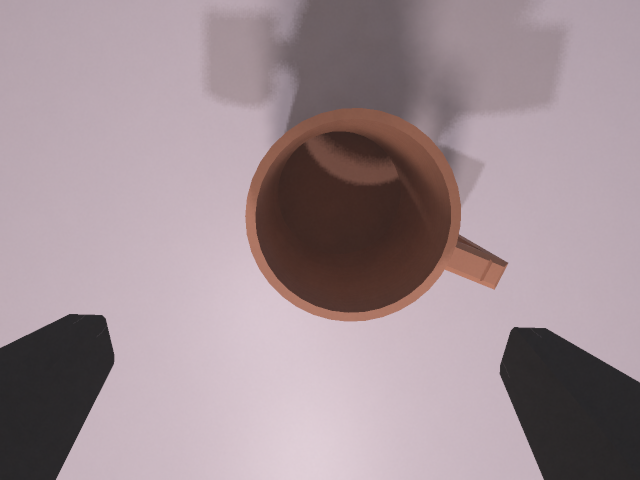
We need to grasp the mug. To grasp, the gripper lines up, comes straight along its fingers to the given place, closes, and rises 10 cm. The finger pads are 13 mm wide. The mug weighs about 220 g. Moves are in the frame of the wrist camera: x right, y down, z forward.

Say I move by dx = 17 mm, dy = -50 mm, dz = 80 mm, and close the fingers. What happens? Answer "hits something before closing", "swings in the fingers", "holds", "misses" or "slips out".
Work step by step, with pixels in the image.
Open fingertips: (245, 173) and (460, 180)
Their height above the table: 60 mm
Way in: clear.
The fingers overlap it by 36 mm from their tips.
Width at the pads: 75 mm
Once gripped, the pads press on it head-on.
Weight: about 220 g
Center of mass: (355, 207)
The pads can hold that.
Answer: holds

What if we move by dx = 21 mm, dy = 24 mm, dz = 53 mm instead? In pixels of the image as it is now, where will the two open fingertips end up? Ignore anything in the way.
(243, 370) and (497, 377)

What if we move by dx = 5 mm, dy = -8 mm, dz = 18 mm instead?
(163, 291) and (495, 301)

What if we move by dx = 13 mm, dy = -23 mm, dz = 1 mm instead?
(167, 235) and (556, 247)

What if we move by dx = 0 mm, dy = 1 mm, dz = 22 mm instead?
(148, 322) and (471, 331)

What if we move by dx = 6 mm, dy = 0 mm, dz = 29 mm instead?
(179, 314) and (482, 323)
